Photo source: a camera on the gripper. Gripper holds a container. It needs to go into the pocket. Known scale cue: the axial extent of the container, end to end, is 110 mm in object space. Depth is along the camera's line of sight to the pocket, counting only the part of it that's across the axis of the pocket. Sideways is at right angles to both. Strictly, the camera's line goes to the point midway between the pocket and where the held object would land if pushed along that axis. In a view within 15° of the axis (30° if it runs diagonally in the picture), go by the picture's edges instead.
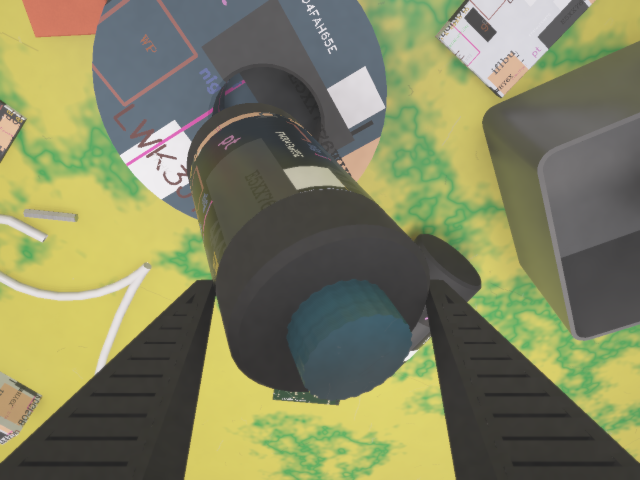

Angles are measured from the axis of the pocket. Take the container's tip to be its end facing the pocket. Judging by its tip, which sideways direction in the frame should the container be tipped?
Right

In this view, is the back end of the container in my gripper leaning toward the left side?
No

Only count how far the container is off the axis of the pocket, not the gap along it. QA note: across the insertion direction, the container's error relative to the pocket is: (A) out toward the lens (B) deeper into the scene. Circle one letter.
B

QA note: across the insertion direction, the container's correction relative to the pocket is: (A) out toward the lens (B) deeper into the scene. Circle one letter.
A

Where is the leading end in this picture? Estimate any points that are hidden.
(251, 164)

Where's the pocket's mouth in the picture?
(266, 125)

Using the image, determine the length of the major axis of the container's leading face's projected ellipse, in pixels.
116 px

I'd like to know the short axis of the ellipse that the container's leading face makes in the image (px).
107 px

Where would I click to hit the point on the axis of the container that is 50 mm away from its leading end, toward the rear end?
(284, 224)

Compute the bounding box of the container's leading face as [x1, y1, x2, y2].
[191, 106, 305, 215]

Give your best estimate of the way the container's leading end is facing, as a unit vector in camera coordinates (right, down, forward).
[-0.34, -0.53, 0.77]

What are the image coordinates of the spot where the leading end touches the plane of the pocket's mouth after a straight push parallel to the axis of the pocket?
(262, 129)
